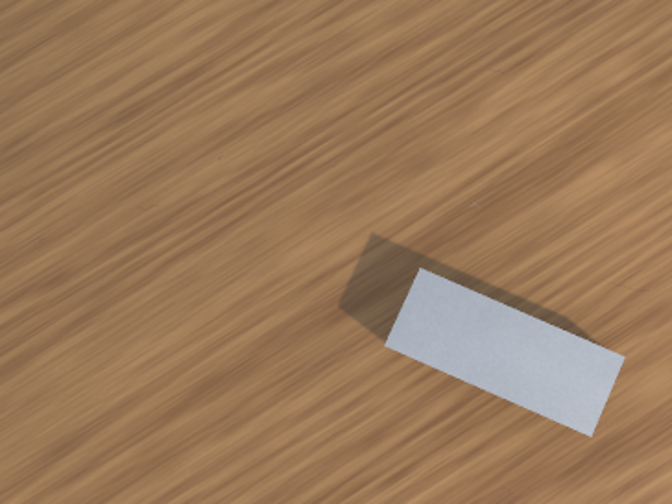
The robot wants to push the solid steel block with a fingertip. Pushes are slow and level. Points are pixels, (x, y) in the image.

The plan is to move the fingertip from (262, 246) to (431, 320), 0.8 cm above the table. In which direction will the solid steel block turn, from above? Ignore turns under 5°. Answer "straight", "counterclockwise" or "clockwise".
straight
